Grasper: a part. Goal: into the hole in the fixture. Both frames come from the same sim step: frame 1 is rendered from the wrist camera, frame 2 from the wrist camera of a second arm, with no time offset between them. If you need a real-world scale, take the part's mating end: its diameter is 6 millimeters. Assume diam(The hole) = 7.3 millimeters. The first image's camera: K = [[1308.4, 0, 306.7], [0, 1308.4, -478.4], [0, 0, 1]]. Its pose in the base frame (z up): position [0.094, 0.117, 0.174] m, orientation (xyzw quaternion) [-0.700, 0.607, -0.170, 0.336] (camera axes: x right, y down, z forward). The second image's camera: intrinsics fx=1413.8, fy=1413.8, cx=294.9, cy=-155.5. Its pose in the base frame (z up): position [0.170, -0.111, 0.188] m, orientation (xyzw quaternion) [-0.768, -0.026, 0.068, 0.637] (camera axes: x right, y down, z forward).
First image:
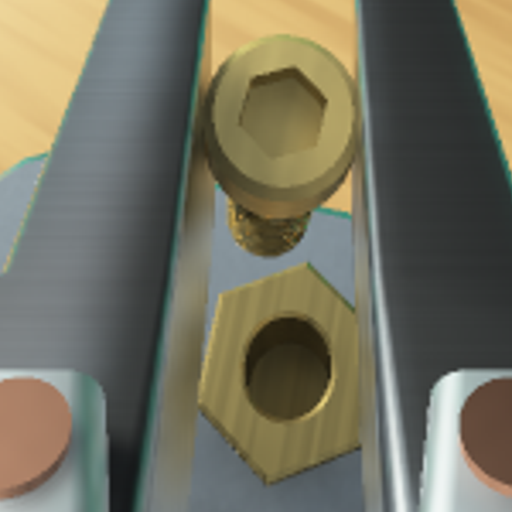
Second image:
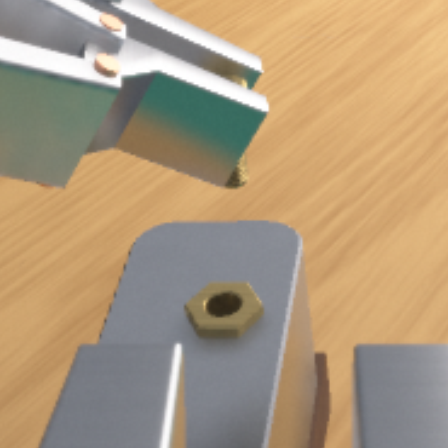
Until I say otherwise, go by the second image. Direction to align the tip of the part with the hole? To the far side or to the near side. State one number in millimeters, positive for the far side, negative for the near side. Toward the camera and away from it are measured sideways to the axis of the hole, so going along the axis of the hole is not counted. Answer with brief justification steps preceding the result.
Leading end at (233, 180), hole at (223, 303)
Gap along the axis ≈ 27.4 mm
Pushed straight in, it lands at (248, 296)
Its miss has a component of 3.1 px to the far side
Scale that way ≈ 3.2 px/mm
Offset = 3.1 / 3.2 = 1.0 mm
Final answer: -1.0
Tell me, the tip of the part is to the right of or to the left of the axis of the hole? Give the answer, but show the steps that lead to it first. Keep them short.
Leading end at (233, 180), hole at (223, 303)
Gap along the axis ≈ 27.4 mm
Pushed straight in, it lands at (248, 296)
Its miss has a component of 25.7 px right
Scale that way ≈ 5.02 px/mm
Offset = 25.7 / 5.02 = 5.1 mm
Final answer: Right
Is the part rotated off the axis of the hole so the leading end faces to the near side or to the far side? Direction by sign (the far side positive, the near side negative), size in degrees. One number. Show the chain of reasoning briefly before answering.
Leading end at (233, 180)
10 mm back along its center line: (228, 137)
If it were straight, that would be at (227, 135)
The difference has a component of 1.7 px to the near side
At about 2.79 px/mm, that's 1.7 / 2.79 = 0.6 mm
Its rear end leans asin(0.6 / 10) = 3° that way, so its leading end points to the far side
Final answer: 3
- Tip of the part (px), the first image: (268, 212)
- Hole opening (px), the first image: (288, 366)
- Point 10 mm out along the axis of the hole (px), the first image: (286, 343)
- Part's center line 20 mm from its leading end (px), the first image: (282, 120)
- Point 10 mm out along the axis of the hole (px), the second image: (217, 261)
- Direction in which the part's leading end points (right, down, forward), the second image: [0.08, 0.91, 0.40]
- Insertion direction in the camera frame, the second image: [0.09, 0.93, 0.35]
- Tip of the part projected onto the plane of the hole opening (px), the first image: (275, 296)
